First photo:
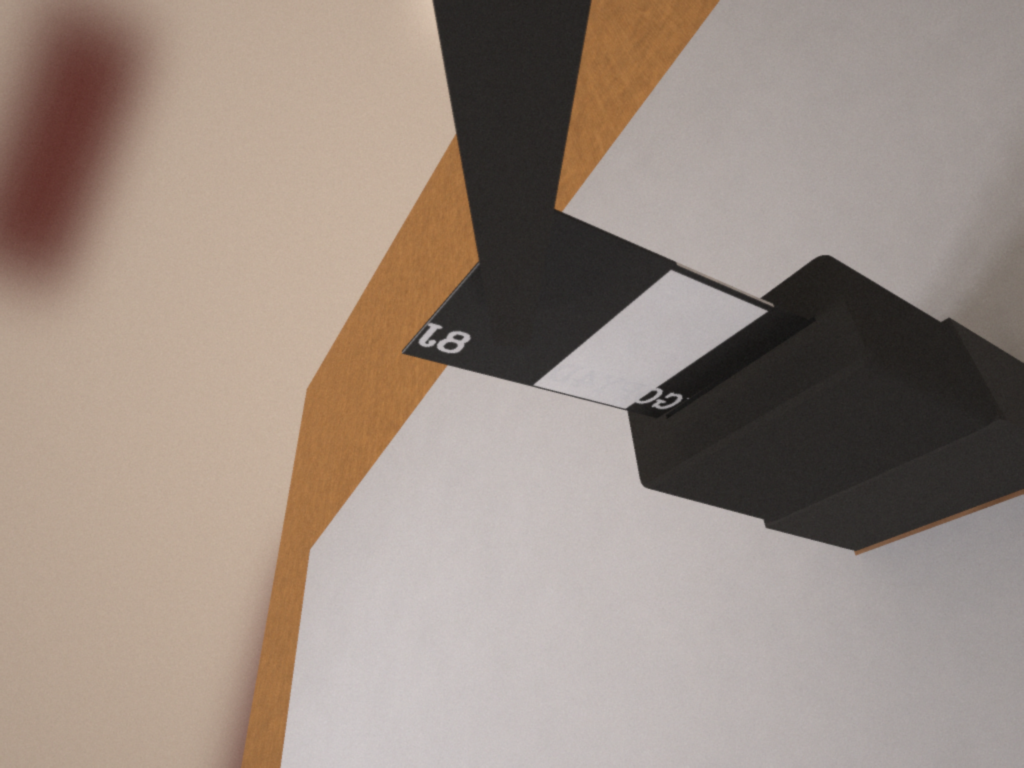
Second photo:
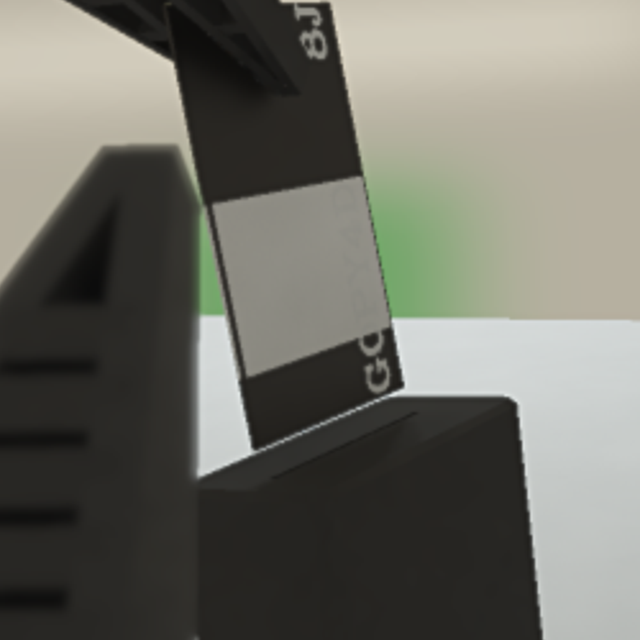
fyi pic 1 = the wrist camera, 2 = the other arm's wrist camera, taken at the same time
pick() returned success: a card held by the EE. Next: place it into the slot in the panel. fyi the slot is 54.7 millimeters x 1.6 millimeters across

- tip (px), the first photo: (725, 373)
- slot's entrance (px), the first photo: (733, 372)
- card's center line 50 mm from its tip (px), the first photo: (588, 328)
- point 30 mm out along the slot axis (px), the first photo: (656, 340)
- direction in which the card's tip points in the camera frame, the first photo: [0.82, 0.21, 0.53]
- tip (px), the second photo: (334, 417)
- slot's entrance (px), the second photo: (351, 442)
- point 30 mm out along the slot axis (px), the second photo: (333, 298)
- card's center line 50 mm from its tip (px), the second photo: (287, 178)
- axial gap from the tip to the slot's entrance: 5.4 mm
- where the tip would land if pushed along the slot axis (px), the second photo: (337, 443)
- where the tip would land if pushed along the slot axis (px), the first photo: (738, 379)

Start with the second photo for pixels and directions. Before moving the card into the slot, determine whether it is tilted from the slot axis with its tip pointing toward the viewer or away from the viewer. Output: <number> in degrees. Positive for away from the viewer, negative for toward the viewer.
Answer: -2

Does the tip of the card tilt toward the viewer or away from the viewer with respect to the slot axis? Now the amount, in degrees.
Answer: toward, 2°

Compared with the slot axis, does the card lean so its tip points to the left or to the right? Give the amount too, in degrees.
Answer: right, 4°

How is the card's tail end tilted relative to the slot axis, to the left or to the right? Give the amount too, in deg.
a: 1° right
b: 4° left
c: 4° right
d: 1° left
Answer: b

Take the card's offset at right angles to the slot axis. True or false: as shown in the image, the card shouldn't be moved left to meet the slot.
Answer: True

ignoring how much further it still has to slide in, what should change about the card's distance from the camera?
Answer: make it closer

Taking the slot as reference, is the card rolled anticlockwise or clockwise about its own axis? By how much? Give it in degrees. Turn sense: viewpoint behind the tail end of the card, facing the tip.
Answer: clockwise, 1°

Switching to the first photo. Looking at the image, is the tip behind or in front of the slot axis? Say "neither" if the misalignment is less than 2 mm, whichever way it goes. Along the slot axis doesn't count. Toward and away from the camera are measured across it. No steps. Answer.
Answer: in front

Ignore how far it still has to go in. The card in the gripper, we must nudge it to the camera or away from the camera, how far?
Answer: Away from the camera, 2.8 mm.
